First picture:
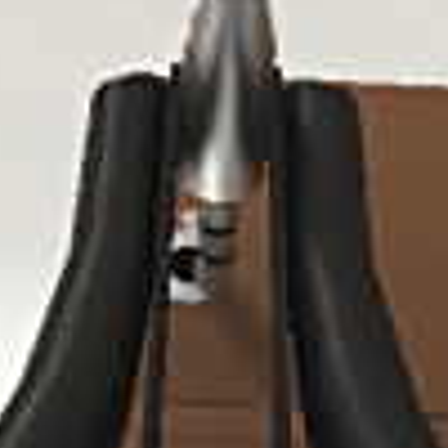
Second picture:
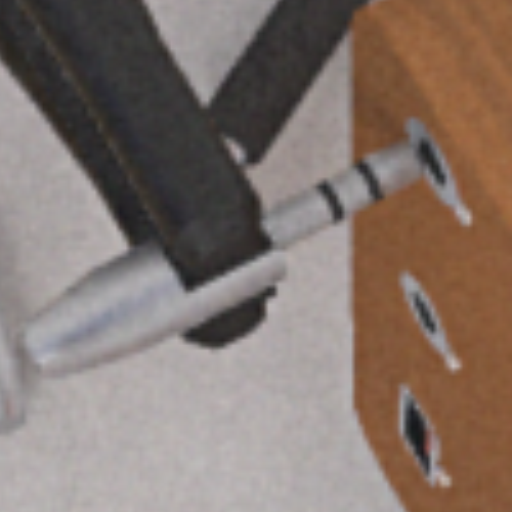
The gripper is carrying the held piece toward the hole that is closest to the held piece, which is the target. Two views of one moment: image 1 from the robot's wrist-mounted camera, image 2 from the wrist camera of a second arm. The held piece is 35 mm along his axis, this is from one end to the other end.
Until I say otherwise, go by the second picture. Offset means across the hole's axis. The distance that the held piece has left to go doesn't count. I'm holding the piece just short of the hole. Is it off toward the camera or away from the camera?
It's off away from the camera.
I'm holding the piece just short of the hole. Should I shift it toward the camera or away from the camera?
I should shift it toward the camera.
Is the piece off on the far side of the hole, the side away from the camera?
Yes
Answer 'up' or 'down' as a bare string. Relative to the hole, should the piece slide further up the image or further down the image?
down
